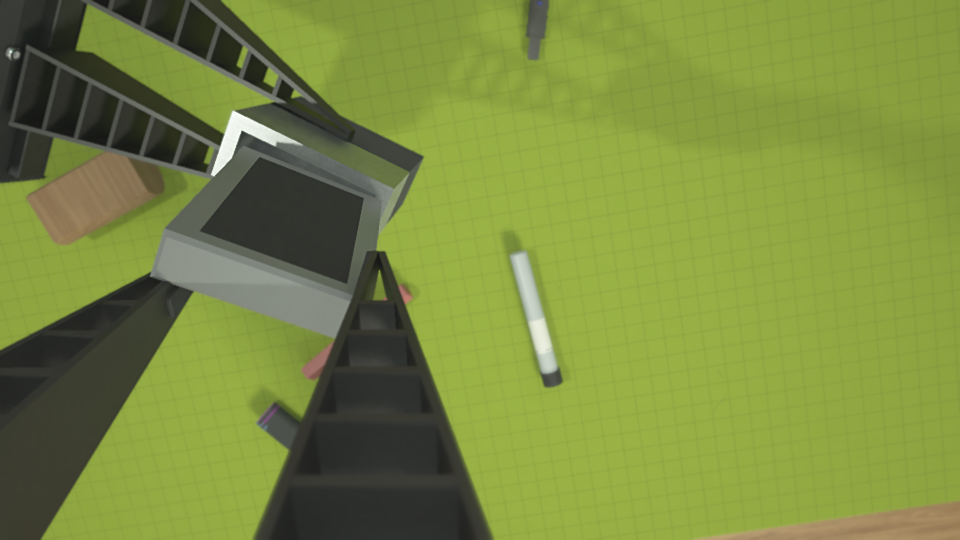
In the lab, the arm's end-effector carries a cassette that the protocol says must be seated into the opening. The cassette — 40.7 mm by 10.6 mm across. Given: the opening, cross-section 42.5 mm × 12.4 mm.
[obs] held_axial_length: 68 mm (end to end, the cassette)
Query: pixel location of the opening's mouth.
[302, 181]
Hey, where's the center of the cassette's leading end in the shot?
[308, 189]
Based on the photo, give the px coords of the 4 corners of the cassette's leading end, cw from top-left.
[246, 149], [377, 201], [367, 226], [237, 177]
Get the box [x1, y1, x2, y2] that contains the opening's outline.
[228, 130, 376, 231]
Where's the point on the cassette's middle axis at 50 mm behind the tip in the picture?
[278, 256]
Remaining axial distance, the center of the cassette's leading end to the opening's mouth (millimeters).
3.9 mm
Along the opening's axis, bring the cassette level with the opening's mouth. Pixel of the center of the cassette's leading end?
[312, 186]
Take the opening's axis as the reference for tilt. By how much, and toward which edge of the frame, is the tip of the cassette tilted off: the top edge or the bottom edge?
5.4° toward the top edge
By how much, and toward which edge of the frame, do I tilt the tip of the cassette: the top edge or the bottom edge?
5.4° toward the bottom edge
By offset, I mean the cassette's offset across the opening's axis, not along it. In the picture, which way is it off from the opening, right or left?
right
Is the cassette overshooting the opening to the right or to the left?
right
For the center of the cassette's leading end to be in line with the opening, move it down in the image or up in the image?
Up
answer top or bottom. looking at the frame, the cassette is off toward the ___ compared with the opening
bottom
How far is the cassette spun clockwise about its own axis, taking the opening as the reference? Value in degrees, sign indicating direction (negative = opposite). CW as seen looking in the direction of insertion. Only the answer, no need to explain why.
-1.0
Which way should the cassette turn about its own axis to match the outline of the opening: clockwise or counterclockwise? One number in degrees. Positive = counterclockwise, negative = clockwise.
-1.0
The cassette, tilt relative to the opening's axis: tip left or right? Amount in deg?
Left, 9.5 degrees
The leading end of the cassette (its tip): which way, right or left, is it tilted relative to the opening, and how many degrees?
Left, 9.5°
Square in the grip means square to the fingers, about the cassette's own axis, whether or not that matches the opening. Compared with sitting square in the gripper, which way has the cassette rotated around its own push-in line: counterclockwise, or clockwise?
It has rotated clockwise, by 24.4 degrees.
